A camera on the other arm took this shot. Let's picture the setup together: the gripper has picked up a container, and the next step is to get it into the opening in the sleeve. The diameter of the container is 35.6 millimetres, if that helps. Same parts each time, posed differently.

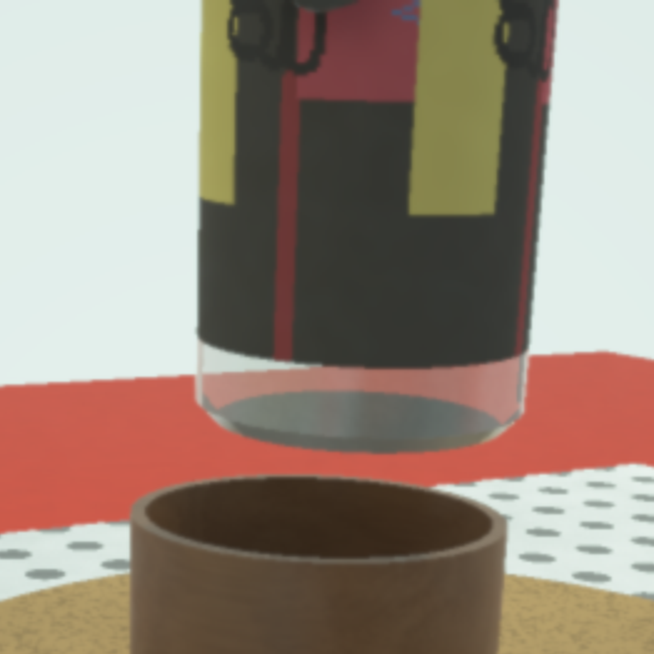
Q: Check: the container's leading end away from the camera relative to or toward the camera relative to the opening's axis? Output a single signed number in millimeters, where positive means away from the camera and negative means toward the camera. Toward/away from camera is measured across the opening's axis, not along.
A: -8.6
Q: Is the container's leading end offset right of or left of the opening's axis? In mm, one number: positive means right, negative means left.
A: +4.0
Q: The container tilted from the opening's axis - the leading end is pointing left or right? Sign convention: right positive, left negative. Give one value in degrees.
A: 0

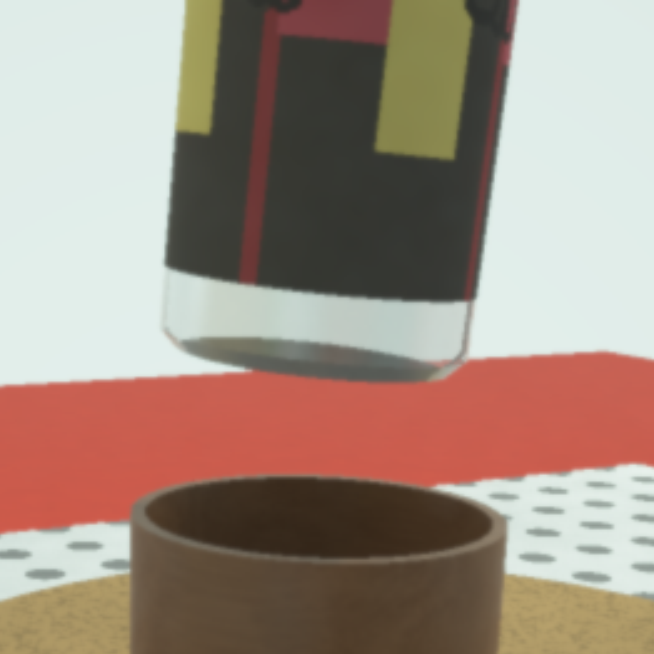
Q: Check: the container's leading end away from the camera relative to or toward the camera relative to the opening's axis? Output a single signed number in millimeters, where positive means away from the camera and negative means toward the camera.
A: +1.6
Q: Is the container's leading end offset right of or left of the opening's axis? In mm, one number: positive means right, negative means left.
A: -1.6
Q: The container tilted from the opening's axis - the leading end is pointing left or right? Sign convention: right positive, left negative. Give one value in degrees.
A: -4

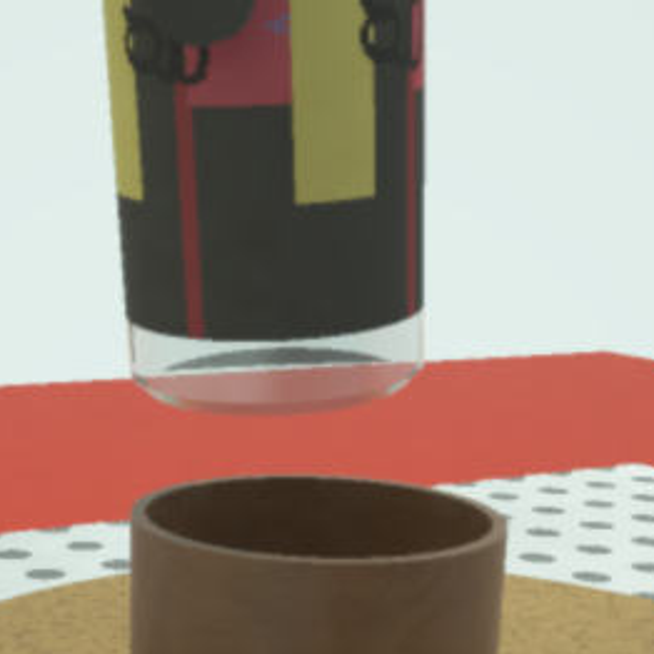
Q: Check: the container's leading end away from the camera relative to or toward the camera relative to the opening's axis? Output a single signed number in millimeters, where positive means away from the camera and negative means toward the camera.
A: +10.5
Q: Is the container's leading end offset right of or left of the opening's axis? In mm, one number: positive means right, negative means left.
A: -5.6
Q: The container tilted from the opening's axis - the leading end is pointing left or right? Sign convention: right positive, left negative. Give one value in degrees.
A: +4

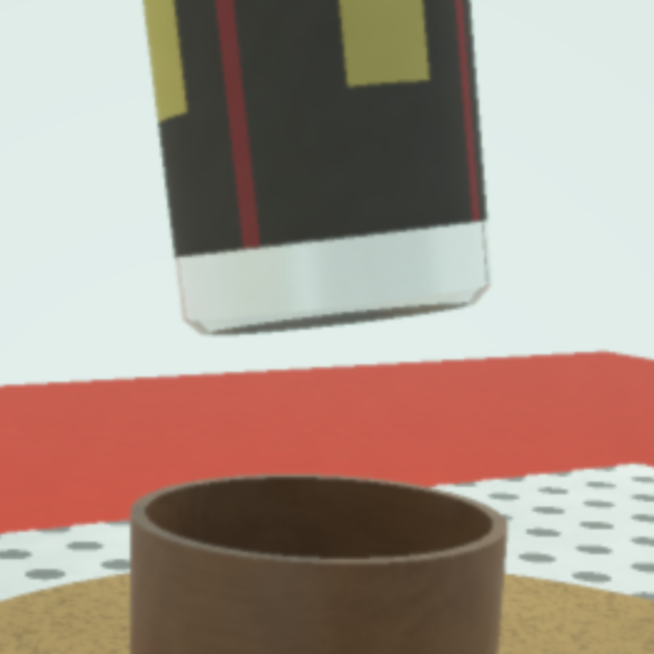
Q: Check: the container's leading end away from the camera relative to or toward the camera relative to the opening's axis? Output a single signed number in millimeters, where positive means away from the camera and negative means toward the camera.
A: +2.0
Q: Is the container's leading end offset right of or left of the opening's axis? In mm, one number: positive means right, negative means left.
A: +1.2
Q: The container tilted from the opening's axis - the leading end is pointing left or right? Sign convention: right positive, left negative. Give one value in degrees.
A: +8

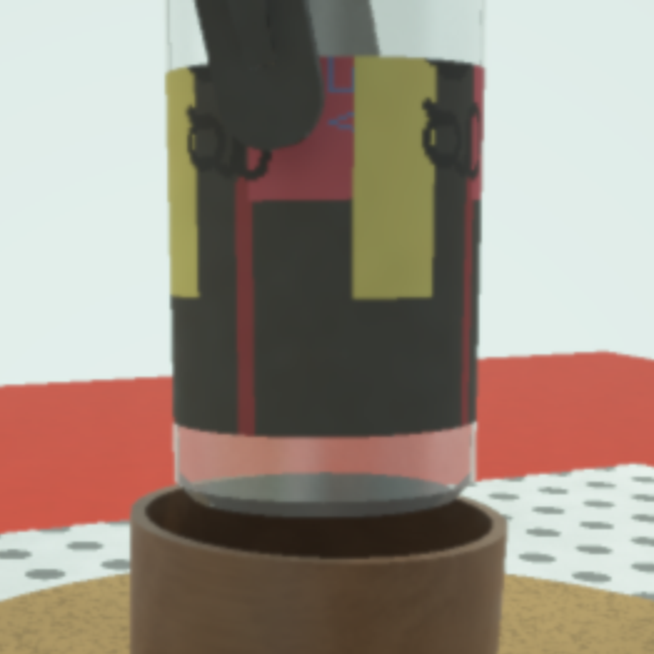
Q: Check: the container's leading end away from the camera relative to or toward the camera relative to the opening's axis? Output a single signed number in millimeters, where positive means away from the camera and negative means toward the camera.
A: +2.9
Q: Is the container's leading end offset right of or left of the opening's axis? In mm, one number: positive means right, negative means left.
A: +0.6
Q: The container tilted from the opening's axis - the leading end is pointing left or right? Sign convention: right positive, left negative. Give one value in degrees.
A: +2

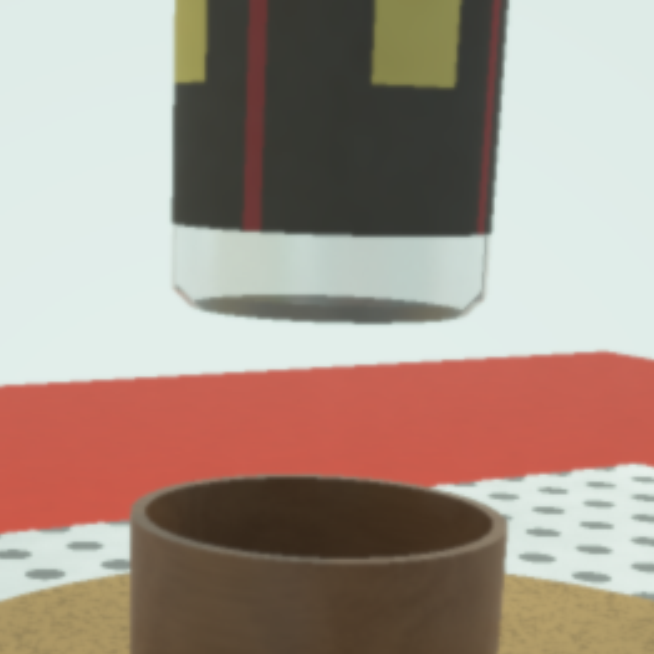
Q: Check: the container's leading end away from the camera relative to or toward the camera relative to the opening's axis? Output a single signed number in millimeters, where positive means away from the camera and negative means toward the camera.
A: 0.0
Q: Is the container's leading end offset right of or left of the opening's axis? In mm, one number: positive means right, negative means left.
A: 0.0
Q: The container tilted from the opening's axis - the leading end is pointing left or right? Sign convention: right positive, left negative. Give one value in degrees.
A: 0

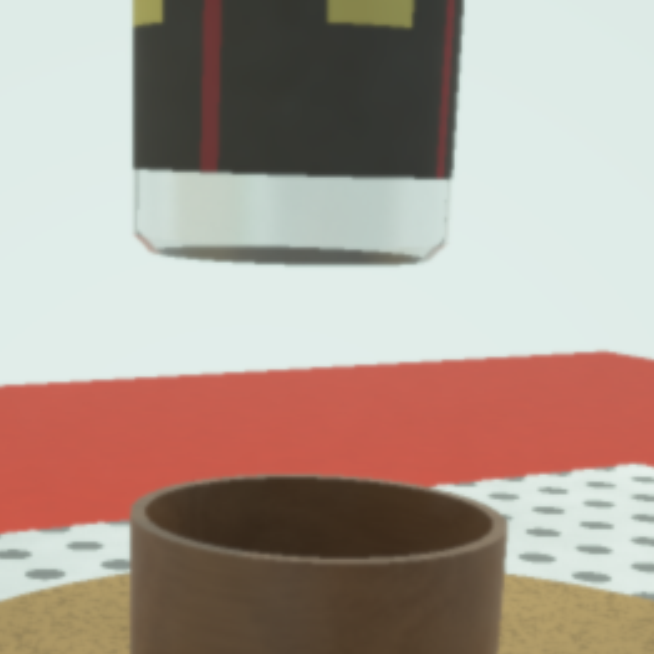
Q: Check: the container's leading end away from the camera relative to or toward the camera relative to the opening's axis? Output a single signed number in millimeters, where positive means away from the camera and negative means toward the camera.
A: +1.2
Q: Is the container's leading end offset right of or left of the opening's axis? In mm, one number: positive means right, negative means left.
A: -4.5
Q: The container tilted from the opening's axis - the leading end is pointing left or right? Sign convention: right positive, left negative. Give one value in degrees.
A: 0

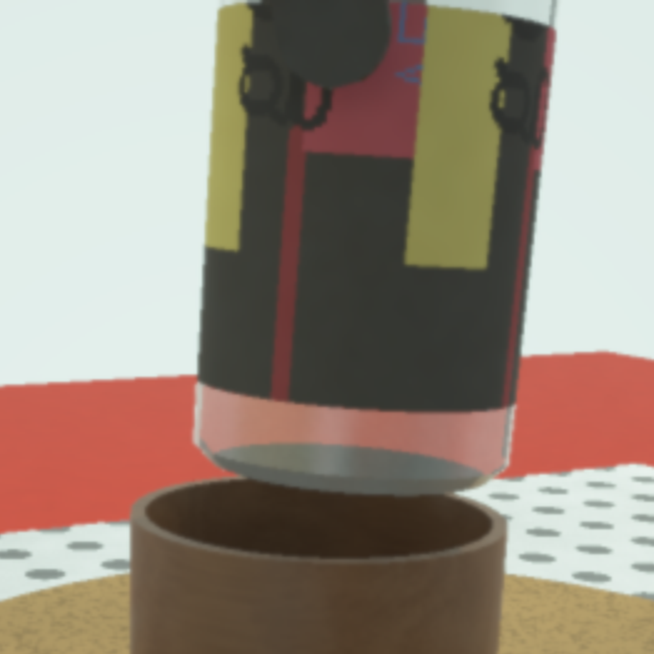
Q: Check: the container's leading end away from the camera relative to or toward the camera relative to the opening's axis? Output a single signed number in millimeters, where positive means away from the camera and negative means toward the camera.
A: -4.5
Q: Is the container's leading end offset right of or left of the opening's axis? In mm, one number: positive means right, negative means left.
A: +3.2
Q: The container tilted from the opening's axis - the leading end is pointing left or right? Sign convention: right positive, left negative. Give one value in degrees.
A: -2
